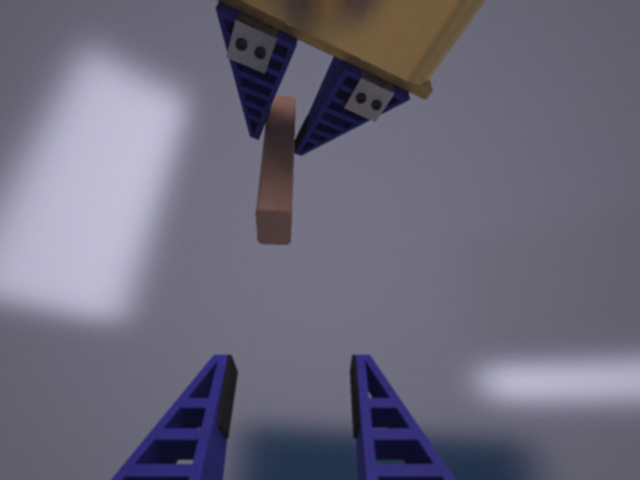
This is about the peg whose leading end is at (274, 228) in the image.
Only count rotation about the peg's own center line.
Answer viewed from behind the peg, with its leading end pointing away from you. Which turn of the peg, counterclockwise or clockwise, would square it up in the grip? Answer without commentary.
Counterclockwise
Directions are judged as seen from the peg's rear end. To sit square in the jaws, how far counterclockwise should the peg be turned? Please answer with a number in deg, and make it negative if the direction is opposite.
+19
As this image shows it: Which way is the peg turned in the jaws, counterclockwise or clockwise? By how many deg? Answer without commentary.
19° counterclockwise
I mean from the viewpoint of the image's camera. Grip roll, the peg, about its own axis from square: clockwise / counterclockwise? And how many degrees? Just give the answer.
19° counterclockwise
